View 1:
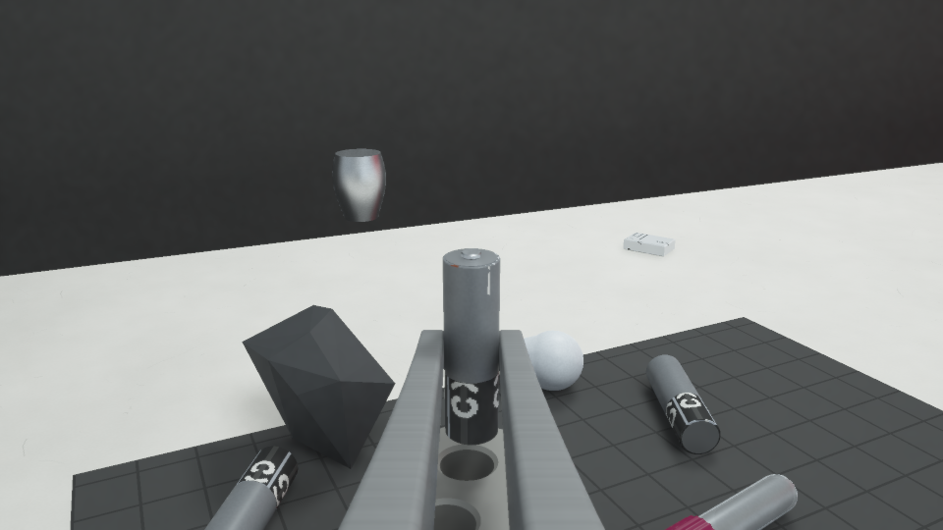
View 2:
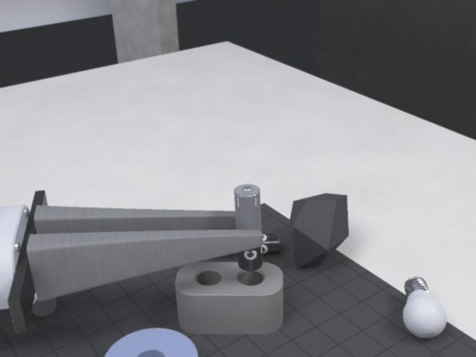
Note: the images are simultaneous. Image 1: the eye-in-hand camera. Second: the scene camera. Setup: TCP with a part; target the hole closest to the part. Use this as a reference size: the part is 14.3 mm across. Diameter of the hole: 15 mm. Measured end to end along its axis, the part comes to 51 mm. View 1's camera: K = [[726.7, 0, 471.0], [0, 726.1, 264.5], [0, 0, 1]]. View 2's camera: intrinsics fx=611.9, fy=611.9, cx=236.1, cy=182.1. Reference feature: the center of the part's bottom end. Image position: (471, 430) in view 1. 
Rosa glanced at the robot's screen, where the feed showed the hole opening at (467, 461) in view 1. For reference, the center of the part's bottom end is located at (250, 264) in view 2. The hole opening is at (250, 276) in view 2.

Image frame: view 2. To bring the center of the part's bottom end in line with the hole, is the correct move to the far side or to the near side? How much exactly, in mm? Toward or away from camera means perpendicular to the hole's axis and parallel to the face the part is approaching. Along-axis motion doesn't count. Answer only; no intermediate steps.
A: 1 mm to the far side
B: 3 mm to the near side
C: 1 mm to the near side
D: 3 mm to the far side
A
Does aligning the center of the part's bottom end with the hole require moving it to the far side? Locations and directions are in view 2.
Yes
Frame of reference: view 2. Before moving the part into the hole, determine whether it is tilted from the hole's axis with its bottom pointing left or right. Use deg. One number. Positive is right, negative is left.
+1
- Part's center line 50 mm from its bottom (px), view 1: (471, 256)
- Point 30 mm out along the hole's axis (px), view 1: (466, 363)
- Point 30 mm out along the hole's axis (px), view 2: (250, 234)
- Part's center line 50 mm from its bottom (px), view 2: (246, 189)
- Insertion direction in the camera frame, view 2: [0.03, 0.88, 0.48]
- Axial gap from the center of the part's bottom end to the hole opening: 10 mm
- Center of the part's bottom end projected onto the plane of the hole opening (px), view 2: (250, 278)
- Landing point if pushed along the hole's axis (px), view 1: (471, 462)
